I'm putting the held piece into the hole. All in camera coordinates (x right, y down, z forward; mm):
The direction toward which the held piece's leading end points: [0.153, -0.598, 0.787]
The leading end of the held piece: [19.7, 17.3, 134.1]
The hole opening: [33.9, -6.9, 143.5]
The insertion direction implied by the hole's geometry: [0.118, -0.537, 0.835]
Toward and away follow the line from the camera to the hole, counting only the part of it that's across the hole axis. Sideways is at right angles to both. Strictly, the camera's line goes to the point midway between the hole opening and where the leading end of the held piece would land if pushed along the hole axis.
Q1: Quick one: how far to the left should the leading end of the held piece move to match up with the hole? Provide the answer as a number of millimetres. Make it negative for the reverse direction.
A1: -14.0

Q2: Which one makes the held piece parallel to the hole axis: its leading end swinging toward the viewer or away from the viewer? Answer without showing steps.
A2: away

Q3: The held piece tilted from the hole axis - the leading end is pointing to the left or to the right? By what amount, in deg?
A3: 3° right

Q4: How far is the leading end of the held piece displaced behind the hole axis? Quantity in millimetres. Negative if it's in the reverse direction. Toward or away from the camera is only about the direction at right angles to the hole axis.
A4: 13.1
